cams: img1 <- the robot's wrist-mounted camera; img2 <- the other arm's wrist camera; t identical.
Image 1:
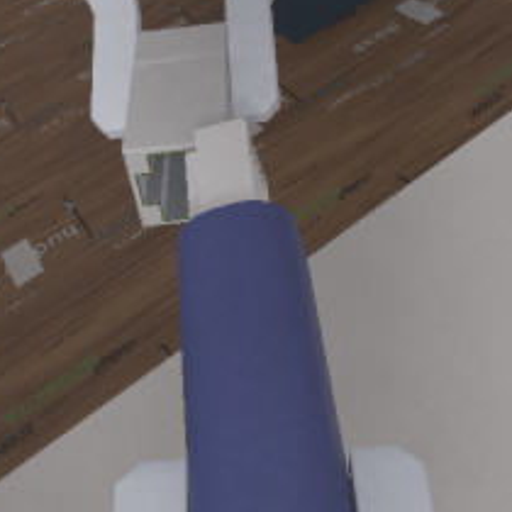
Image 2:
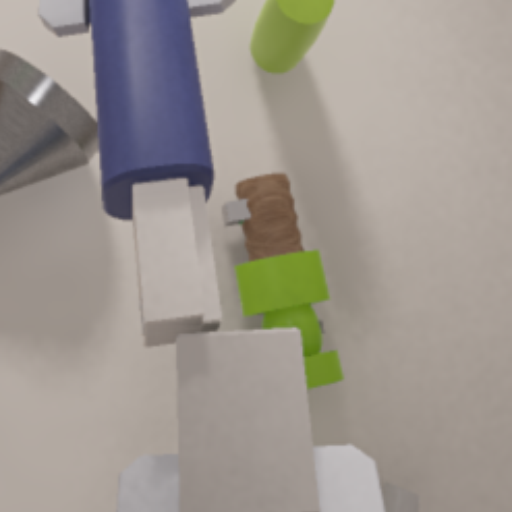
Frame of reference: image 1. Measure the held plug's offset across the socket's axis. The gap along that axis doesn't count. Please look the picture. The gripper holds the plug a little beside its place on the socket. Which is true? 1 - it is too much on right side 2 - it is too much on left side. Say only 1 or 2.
1
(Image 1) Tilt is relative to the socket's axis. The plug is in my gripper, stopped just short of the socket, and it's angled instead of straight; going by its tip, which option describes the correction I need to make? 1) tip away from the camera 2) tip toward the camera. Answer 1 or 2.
2
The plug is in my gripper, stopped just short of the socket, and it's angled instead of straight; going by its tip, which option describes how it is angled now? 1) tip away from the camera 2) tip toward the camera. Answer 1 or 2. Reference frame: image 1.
1
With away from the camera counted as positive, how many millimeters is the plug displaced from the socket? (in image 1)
-6.5 mm
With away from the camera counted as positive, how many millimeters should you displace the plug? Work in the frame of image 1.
6.5 mm
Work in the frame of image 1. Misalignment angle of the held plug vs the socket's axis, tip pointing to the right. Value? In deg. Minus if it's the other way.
-6
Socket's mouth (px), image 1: (182, 185)
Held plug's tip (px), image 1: (230, 154)
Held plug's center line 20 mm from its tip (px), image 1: (247, 291)
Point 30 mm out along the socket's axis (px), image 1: (169, 416)
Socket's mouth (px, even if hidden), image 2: (238, 344)
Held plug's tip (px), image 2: (173, 332)
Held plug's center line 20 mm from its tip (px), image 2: (154, 157)
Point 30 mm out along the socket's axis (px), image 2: (222, 99)
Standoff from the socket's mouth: 0.5 mm
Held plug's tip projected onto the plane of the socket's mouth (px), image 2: (173, 337)
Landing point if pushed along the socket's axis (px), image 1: (230, 151)
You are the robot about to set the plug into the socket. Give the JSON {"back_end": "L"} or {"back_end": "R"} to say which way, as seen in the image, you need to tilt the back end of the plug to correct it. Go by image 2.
{"back_end": "R"}
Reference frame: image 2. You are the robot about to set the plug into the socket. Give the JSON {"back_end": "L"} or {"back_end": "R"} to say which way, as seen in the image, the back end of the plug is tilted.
{"back_end": "L"}
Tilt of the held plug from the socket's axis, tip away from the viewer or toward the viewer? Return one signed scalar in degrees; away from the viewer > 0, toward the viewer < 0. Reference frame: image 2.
0
